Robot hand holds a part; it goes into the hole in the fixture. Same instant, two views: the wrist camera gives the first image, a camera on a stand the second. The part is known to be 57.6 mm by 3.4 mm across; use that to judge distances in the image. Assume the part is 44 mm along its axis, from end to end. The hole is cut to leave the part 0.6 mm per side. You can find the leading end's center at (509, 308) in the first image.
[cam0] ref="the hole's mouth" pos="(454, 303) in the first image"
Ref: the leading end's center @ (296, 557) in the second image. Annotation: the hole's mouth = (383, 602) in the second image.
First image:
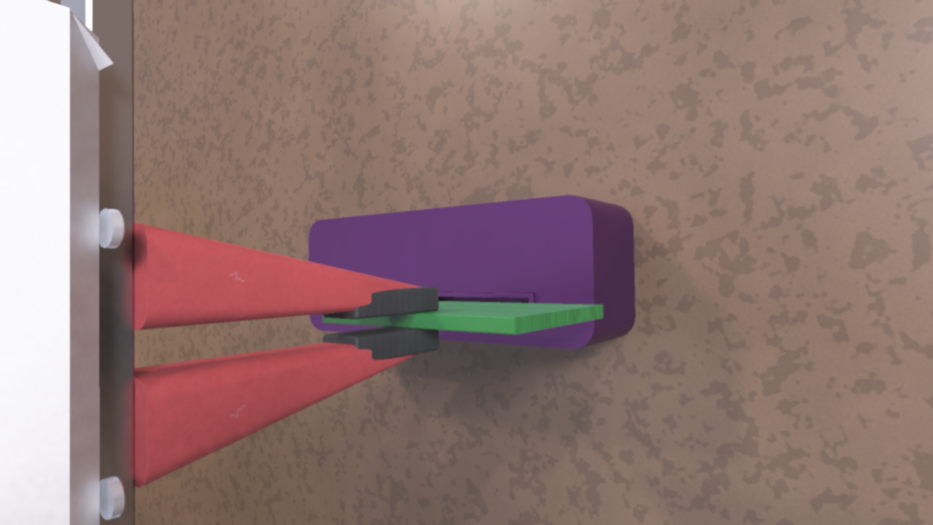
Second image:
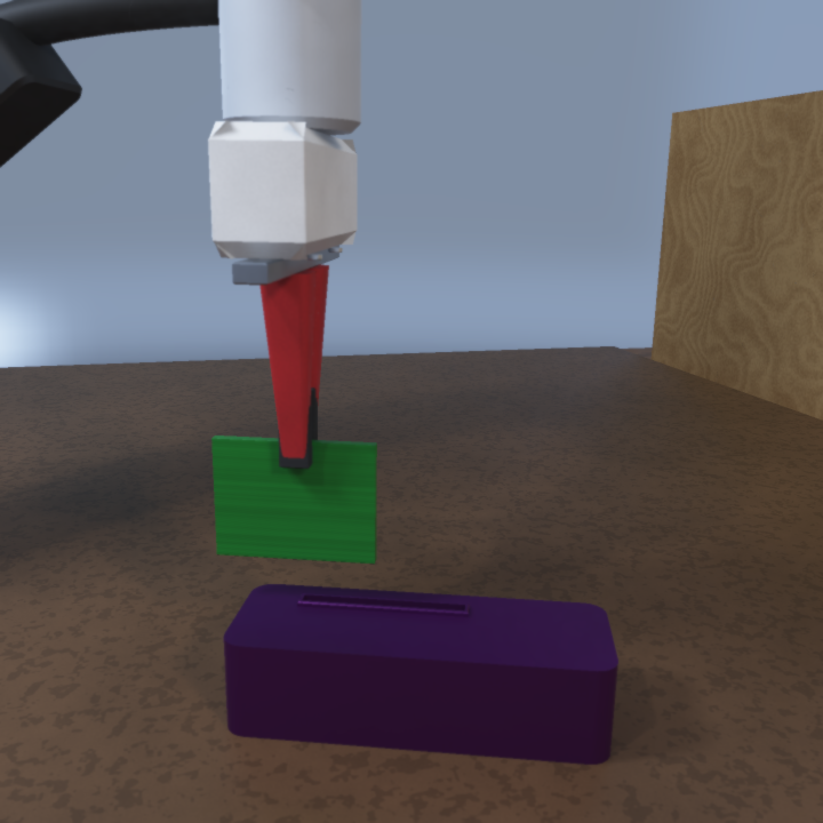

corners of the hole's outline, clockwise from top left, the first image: (392, 295), (528, 298), (529, 312), (392, 307)
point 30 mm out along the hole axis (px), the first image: (393, 308)
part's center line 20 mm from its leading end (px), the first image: (468, 313)
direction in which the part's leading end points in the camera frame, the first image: [0.59, 0.01, 0.81]
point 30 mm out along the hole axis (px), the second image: (384, 524)
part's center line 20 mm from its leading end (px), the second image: (295, 505)
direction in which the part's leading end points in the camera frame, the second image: [-0.02, 0.97, 0.25]
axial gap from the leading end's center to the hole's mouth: 15.5 mm
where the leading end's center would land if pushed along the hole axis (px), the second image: (297, 597)
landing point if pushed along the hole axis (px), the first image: (535, 305)
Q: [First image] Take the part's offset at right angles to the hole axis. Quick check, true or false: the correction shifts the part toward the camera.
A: False
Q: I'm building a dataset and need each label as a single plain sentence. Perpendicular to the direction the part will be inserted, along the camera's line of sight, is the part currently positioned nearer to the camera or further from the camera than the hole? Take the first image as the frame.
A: It is positioned nearer to the camera.
